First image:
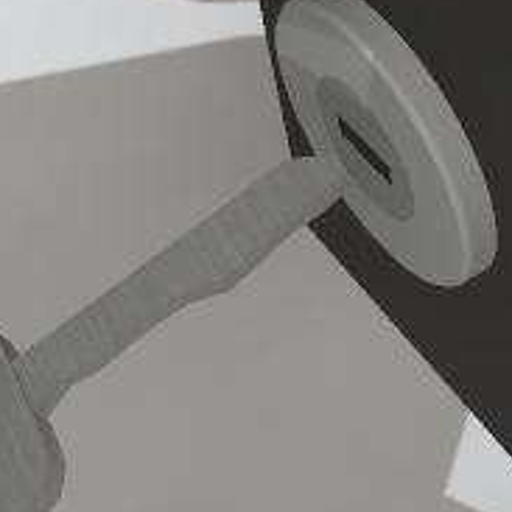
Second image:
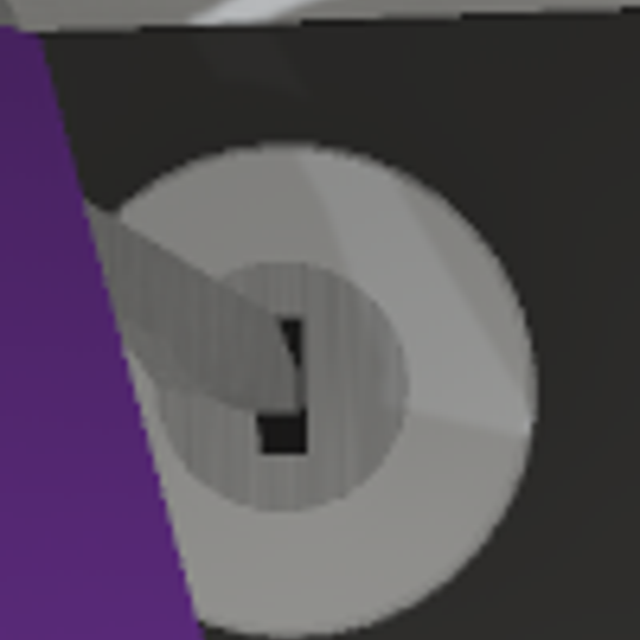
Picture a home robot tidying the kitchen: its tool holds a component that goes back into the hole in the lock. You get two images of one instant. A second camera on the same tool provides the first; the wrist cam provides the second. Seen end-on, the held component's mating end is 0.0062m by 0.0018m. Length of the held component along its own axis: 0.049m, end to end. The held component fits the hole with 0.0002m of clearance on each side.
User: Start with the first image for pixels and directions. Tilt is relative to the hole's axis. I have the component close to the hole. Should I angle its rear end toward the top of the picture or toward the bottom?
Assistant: Top
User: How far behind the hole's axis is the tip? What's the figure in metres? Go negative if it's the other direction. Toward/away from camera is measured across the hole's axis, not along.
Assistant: -0.0004
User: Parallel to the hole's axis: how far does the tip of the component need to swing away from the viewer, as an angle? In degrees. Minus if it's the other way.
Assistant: 18
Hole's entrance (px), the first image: (364, 149)
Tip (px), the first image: (346, 167)
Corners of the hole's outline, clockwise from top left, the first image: (336, 112), (390, 167), (392, 187), (340, 132)
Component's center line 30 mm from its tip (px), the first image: (23, 399)
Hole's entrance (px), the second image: (281, 385)
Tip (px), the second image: (279, 393)
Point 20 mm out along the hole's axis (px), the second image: (233, 335)
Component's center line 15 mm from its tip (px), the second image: (145, 319)
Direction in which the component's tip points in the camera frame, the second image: [0.51, 0.29, 0.81]
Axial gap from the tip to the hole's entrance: 0.0019 m
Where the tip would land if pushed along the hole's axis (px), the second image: (283, 398)
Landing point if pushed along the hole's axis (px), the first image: (369, 153)
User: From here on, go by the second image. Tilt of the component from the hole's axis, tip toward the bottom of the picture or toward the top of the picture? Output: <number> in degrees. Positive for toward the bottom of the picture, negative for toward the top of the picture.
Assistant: 7
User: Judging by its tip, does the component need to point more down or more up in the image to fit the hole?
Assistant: up
